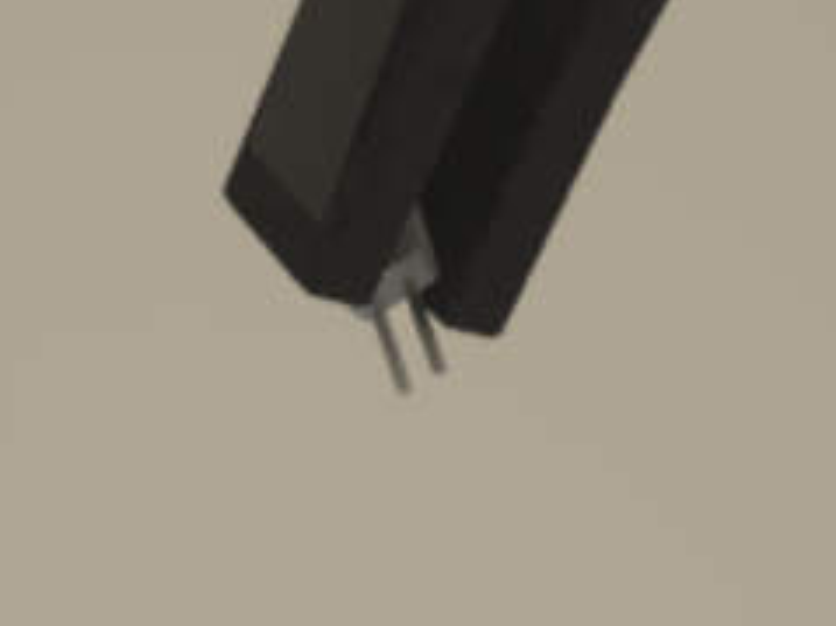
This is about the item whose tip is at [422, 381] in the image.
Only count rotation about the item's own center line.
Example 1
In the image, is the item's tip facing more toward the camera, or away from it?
Toward
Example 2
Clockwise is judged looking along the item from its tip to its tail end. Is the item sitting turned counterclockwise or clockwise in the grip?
Clockwise
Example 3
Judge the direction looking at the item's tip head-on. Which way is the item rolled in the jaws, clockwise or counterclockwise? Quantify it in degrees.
Clockwise, 26 degrees
